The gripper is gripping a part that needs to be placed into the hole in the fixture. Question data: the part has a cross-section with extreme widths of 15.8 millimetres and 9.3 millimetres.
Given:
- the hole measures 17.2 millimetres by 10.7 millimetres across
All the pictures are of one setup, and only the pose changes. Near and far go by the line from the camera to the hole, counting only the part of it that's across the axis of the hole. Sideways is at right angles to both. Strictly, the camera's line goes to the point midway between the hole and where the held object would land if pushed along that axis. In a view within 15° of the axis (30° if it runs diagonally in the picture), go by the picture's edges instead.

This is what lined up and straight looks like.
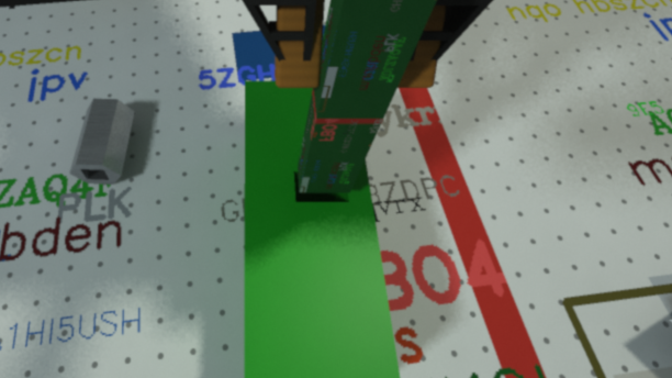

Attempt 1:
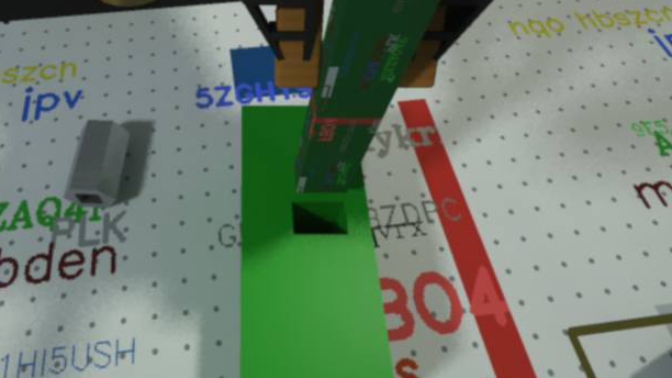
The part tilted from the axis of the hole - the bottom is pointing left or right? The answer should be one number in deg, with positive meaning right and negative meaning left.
-1
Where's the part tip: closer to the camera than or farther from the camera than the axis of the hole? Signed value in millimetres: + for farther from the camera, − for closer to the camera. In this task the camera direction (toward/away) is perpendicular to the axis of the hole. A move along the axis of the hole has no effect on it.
9.2
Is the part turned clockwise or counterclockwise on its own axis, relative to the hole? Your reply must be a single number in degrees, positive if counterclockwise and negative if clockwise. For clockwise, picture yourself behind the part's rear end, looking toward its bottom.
0
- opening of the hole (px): [319, 217]

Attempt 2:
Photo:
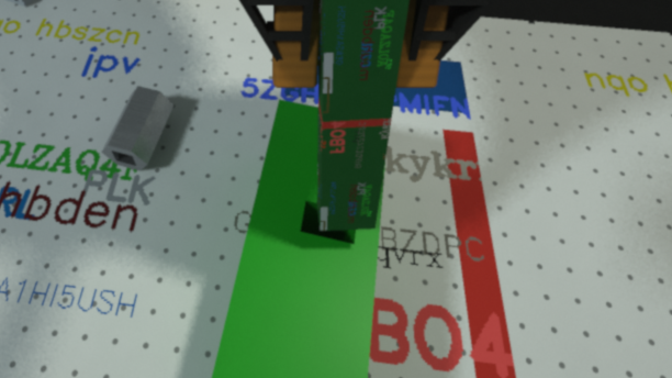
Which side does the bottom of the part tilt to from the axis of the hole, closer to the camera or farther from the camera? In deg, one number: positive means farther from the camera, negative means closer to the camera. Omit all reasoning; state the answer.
-11
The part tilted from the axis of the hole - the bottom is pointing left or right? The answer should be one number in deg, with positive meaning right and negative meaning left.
12
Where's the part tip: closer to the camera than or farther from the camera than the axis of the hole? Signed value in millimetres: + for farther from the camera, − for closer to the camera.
-1.1
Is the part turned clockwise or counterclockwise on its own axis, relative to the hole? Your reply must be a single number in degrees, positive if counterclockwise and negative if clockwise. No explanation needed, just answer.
14
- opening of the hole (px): [329, 221]

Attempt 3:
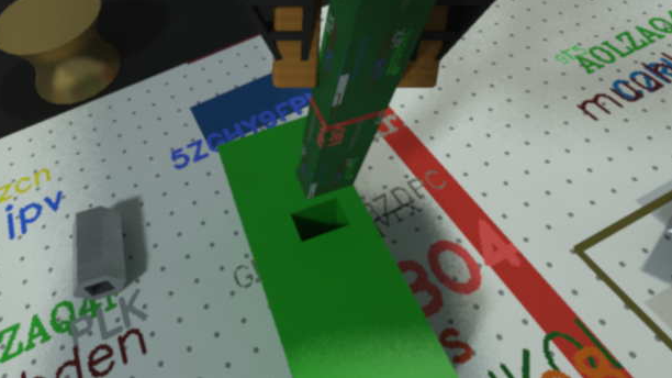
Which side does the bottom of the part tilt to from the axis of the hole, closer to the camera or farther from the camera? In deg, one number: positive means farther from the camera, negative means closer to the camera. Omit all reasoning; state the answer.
6
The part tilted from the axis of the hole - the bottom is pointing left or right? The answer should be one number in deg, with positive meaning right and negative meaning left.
-8
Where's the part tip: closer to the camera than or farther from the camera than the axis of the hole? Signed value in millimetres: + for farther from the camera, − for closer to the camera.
5.7
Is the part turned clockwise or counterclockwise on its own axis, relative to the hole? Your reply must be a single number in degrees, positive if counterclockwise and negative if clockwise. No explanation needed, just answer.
1
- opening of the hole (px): [319, 219]

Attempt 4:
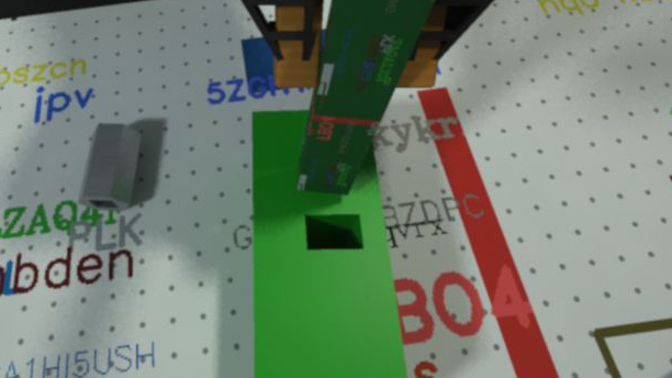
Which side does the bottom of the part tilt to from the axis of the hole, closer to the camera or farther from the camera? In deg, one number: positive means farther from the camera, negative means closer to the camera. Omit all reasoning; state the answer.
-6
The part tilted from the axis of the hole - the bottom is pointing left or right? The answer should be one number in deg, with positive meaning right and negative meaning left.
-1
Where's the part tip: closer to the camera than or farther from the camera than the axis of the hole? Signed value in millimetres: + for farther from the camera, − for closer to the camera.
13.2
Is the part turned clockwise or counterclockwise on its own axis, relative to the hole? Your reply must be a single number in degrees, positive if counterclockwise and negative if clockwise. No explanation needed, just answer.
-7
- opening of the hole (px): [333, 231]

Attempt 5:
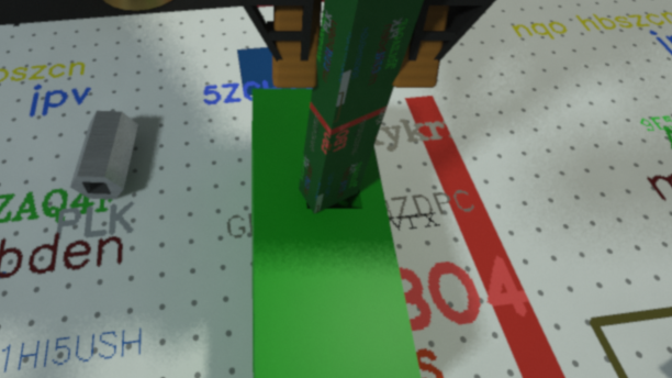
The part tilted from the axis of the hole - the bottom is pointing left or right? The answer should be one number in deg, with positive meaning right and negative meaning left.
1
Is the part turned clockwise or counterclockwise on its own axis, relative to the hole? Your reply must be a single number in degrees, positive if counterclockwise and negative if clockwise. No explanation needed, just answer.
26
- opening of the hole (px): [332, 192]
